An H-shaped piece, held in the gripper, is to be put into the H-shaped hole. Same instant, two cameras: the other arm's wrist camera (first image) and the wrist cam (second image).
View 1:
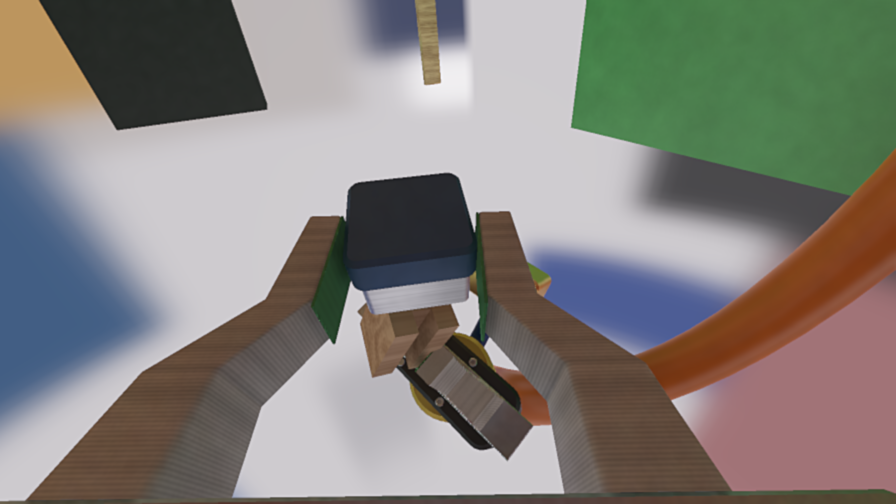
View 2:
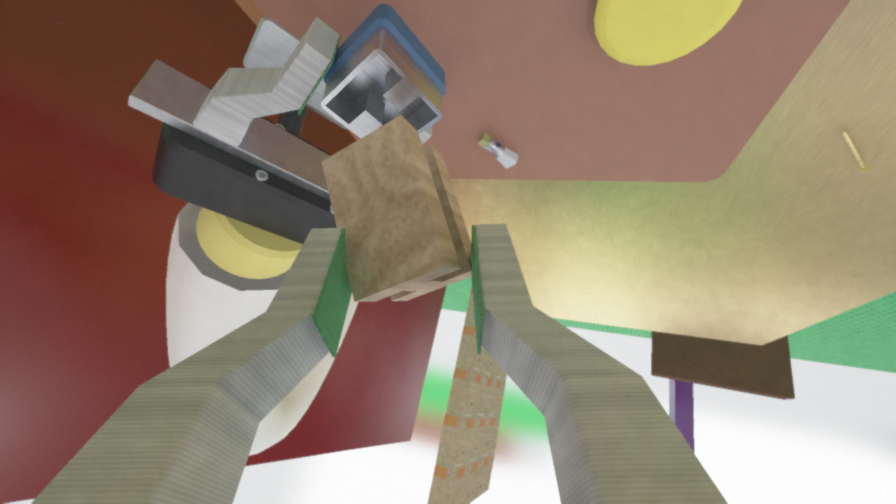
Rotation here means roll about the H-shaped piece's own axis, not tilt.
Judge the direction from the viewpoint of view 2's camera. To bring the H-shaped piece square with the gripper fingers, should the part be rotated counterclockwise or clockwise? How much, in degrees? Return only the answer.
Clockwise, 22 degrees
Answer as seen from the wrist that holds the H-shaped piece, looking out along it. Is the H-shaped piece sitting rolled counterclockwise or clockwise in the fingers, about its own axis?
Counterclockwise
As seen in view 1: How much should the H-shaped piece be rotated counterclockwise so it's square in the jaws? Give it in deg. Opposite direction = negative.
+22
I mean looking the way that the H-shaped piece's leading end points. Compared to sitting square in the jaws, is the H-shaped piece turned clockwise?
No
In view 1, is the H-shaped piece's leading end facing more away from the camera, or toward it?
Toward
